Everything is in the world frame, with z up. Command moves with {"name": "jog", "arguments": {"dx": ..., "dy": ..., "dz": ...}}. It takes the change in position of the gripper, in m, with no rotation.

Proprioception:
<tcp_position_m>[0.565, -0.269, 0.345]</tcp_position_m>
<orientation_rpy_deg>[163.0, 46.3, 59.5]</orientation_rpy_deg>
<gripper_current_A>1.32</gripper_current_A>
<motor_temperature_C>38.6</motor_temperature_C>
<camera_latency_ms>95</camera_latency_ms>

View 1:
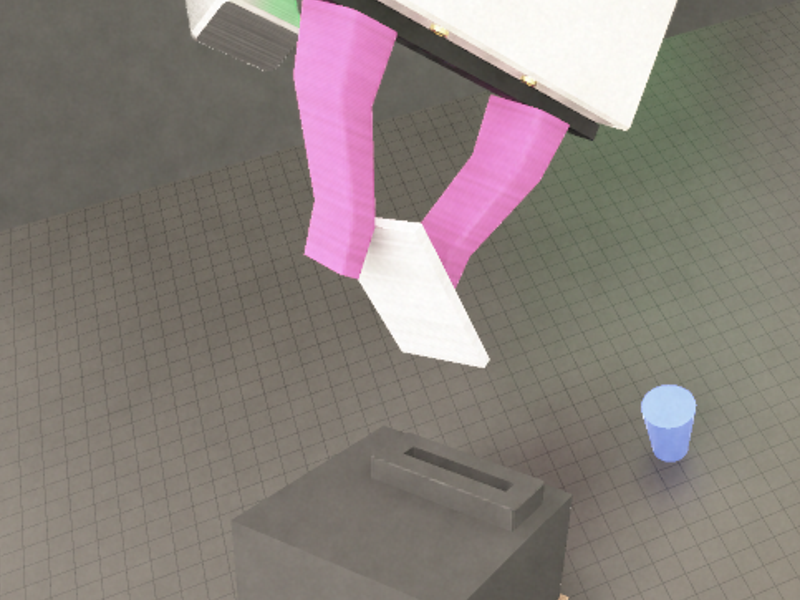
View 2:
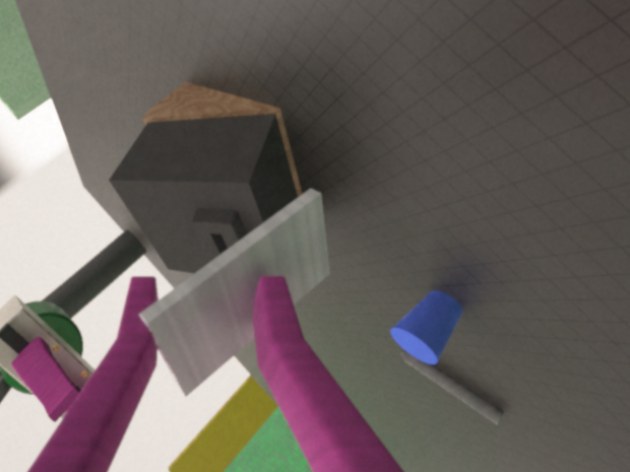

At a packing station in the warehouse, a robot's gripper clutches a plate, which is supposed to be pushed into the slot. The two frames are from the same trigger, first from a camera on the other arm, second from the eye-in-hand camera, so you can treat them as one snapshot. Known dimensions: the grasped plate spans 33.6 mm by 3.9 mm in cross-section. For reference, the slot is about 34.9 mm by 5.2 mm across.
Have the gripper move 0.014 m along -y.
{"name": "jog", "arguments": {"dx": 0.000, "dy": -0.014, "dz": 0.000}}
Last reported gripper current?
1.32 A
